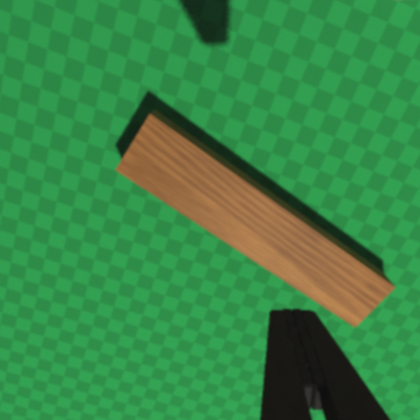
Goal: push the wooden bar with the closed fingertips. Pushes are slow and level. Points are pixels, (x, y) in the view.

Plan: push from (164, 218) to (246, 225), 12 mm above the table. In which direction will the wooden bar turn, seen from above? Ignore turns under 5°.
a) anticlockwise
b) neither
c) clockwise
c
